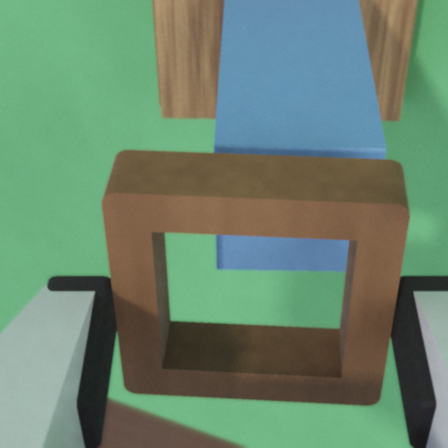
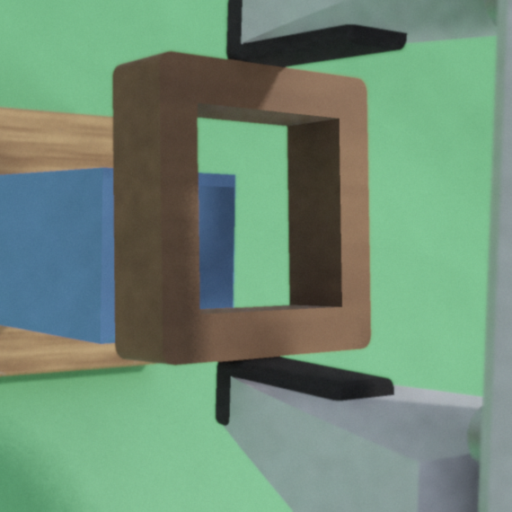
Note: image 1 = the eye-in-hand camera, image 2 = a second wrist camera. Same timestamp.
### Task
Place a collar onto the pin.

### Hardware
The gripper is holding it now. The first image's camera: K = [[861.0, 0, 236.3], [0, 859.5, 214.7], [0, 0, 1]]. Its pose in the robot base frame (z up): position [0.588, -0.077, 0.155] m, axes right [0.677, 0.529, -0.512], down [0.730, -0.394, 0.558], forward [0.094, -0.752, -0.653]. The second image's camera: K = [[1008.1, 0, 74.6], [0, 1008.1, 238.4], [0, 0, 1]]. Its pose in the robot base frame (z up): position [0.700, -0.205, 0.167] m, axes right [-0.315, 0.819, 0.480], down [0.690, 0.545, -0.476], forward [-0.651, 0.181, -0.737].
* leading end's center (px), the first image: (255, 261)
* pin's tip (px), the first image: (296, 221)
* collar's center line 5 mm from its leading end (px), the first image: (254, 286)
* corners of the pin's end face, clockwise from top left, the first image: (228, 166), (371, 168), (358, 271), (228, 269)
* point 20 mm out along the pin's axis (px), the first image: (301, 324)
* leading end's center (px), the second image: (222, 213)
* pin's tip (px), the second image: (180, 255)
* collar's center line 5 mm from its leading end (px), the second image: (249, 212)
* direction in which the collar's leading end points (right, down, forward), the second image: [-0.57, 0.02, 0.82]
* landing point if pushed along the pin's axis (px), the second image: (181, 213)
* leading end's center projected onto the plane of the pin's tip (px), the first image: (256, 220)

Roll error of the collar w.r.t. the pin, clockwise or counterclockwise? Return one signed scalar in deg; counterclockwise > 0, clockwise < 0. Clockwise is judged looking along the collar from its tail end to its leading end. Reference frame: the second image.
0

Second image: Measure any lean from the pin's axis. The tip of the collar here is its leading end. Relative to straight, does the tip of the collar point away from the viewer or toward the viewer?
toward

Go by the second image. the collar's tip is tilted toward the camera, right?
yes

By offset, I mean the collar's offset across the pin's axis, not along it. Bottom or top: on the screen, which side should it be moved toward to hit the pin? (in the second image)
bottom

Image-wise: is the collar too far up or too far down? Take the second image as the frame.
Too far up

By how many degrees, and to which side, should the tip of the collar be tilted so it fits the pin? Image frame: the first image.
2° to the left

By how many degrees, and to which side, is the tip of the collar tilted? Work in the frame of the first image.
2° to the right
